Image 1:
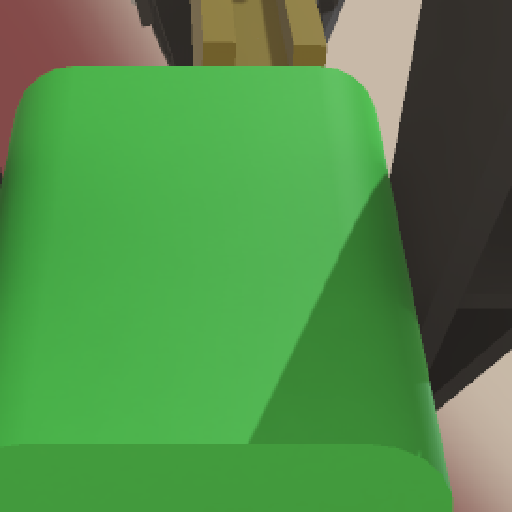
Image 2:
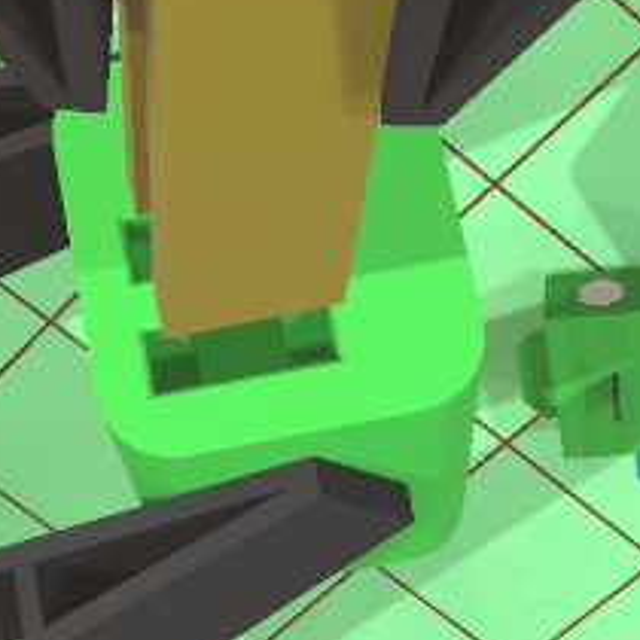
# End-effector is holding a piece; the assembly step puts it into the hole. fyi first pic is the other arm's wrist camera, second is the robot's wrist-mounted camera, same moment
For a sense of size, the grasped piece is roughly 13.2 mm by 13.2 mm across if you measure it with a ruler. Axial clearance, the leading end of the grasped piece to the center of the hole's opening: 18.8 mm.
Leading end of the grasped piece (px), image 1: (261, 104)
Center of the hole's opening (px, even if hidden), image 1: (238, 182)
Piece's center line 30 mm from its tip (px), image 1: (248, 14)
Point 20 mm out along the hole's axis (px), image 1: (234, 89)
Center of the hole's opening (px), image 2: (229, 287)
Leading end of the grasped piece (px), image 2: (234, 236)
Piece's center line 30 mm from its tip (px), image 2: (244, 48)
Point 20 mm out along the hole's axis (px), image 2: (211, 197)
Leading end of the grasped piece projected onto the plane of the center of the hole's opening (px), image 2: (249, 318)
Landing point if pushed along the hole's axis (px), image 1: (267, 192)
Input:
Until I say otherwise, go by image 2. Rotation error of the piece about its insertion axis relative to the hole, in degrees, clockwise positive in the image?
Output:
-2.2
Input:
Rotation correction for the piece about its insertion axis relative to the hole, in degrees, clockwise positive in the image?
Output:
+2.2
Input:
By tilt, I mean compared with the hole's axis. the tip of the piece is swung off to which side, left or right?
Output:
left
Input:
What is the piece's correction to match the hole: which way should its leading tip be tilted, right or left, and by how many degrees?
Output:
Right, 5.1 degrees
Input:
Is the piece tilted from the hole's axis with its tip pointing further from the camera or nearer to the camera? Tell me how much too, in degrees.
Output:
Nearer, 1.0°
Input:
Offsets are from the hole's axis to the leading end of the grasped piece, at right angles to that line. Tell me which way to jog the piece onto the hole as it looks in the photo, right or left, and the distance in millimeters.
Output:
Left, 1.1 millimeters
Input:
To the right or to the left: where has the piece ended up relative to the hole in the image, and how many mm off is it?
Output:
To the right, 1.1 mm
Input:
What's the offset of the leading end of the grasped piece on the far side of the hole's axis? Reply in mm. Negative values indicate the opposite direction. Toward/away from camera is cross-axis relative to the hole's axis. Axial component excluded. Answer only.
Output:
-2.9
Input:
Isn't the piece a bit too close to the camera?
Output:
Yes
